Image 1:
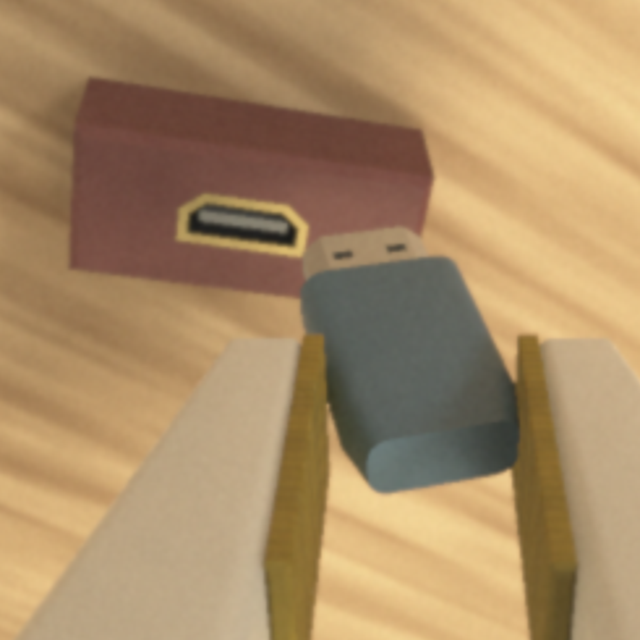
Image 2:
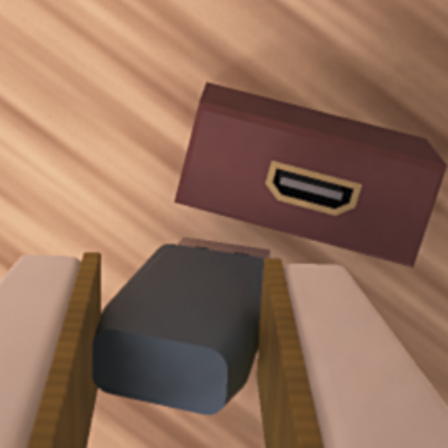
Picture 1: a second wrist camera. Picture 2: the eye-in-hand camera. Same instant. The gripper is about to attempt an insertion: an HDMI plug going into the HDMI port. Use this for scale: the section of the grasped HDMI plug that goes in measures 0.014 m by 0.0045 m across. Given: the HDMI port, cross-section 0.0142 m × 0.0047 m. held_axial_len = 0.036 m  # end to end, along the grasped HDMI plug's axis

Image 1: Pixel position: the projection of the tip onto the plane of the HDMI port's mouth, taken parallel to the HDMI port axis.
[352, 182]

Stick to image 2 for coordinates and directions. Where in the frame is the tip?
[225, 256]

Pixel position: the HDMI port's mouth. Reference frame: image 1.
[243, 224]

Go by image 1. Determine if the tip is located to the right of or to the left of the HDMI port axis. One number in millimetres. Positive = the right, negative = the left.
14.2

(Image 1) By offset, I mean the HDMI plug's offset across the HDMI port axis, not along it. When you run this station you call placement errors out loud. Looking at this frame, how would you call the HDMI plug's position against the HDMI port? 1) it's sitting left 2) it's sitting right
2

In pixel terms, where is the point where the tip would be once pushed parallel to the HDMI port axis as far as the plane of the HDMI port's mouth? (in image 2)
[230, 211]

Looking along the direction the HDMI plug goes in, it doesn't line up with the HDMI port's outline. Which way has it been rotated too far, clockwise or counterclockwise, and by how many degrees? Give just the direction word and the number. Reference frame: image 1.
counterclockwise 11.5

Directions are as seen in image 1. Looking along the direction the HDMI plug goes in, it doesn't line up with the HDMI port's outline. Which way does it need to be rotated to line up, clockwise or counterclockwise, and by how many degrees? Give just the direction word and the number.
clockwise 11.5

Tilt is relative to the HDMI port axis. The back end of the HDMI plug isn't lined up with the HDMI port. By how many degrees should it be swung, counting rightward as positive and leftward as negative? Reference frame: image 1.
-9.2°

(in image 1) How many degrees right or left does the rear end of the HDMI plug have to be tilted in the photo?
9.2° left.

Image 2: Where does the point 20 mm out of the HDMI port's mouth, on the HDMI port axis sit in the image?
[321, 240]

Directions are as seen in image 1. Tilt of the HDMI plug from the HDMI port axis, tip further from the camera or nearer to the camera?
Nearer

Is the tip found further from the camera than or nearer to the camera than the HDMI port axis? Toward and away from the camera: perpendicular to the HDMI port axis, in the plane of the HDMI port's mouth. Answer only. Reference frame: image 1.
Nearer

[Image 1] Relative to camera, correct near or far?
Far

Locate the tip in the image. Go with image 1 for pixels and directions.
[361, 247]

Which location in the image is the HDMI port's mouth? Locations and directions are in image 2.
[311, 190]

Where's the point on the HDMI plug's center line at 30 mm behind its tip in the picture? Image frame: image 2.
[172, 345]

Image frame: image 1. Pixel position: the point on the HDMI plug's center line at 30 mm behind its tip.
[428, 418]

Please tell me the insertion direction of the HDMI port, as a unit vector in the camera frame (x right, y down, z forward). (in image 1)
[-0.10, -0.60, 0.79]

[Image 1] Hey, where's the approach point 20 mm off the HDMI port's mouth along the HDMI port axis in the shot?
[241, 303]
